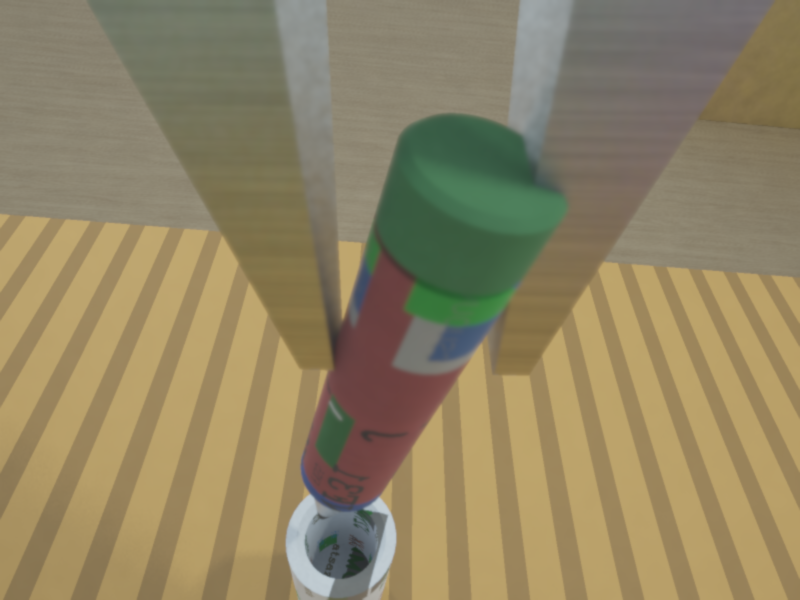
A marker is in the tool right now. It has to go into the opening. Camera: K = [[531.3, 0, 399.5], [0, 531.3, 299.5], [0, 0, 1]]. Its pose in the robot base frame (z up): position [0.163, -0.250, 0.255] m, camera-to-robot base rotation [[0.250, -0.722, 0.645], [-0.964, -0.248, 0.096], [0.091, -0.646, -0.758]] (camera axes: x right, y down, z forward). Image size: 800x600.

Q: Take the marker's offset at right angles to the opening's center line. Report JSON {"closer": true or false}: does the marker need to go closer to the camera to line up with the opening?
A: {"closer": true}
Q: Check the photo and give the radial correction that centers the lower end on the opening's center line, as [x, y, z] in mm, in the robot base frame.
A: [0.3, -4.9, 0.0]
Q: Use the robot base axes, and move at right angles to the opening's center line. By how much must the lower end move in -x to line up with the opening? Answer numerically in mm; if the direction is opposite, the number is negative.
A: -0.3
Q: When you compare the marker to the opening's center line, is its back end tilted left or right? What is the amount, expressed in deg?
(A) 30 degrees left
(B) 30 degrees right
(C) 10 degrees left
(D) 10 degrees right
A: D
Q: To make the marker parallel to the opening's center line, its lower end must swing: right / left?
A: Right
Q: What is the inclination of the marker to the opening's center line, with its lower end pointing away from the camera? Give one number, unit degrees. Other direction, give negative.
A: 1
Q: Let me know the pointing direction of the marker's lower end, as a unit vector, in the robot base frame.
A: [-0.04, 0.17, -0.99]
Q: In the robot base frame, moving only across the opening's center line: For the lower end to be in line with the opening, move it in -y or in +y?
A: -y
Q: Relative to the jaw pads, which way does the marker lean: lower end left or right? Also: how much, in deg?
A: Left, 15 degrees
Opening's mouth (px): [341, 536]
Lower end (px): [322, 515]
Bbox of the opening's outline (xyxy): [304, 499, 378, 576]
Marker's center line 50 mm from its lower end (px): [366, 421]
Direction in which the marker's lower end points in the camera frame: [-0.26, 0.62, 0.74]
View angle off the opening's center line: 16 degrees
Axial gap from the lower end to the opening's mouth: 12.7 mm
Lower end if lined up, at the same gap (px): [342, 520]
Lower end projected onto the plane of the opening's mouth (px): [323, 532]
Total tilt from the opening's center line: 10 degrees
